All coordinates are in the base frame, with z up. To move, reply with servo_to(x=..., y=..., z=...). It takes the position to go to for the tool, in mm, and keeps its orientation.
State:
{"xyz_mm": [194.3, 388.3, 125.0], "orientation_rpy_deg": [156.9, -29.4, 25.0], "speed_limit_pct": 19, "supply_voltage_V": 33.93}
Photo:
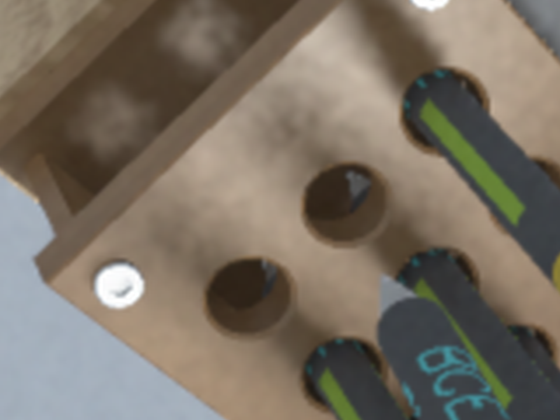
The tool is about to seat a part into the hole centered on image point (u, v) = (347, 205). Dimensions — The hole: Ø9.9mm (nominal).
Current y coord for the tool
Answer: 388.3
